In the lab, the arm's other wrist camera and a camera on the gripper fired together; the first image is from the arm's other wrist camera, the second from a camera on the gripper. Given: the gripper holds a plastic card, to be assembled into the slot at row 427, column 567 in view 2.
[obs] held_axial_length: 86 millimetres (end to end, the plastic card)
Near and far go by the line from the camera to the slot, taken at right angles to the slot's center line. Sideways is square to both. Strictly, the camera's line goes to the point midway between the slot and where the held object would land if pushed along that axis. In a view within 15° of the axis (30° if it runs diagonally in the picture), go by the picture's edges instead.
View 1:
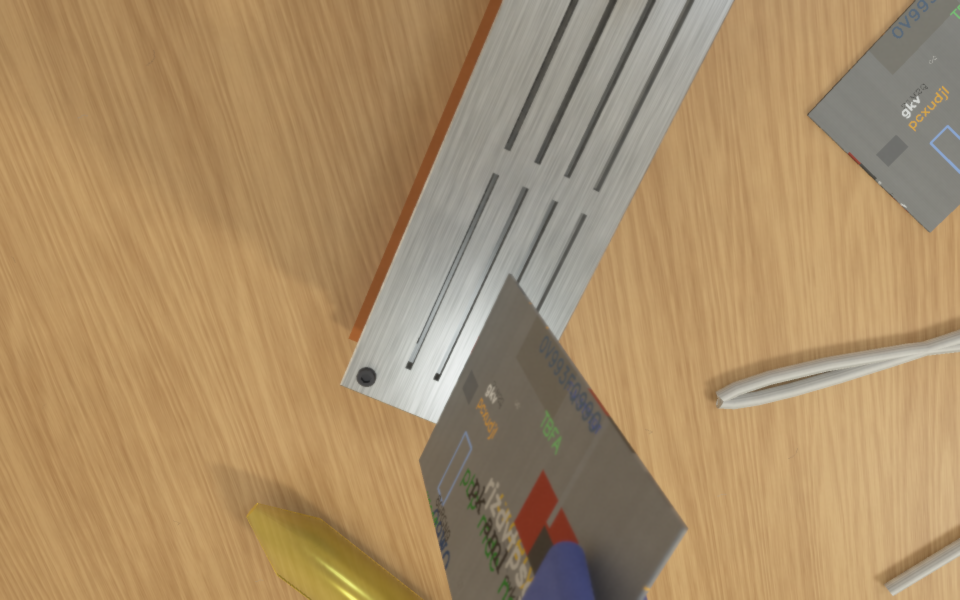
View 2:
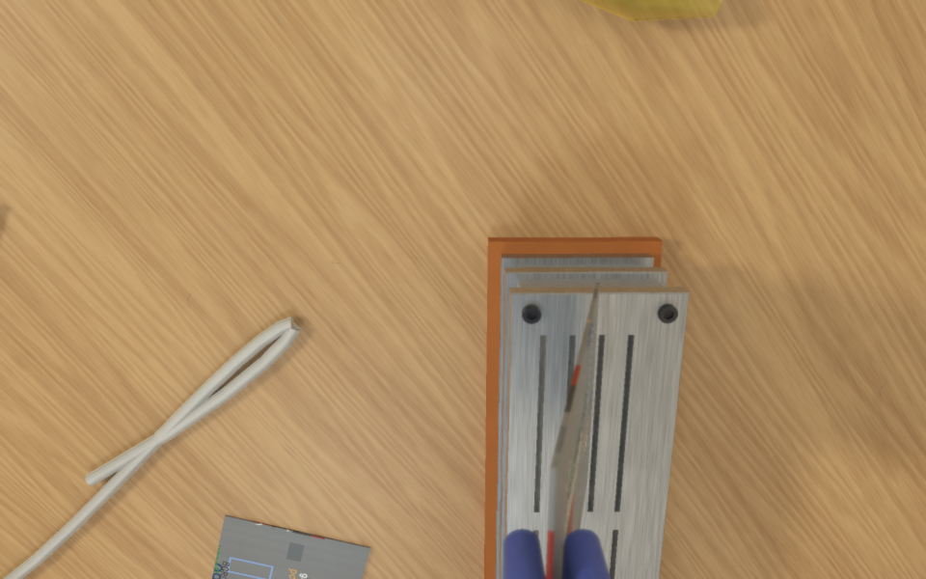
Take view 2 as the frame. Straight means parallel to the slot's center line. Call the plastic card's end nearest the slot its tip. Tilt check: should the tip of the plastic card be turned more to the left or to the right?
left
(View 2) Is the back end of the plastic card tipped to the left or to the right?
left
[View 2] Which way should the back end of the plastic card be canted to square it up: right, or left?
It should be canted right.
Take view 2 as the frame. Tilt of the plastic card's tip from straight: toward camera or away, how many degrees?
Away, 6°
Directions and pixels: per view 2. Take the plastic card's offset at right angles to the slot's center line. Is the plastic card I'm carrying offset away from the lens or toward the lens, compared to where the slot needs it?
It's offset toward the lens.
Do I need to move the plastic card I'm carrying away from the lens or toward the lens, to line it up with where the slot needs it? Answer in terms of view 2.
I need to move it away from the lens.
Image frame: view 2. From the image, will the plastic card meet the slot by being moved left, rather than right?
Yes
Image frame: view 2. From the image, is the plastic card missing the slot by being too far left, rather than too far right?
No
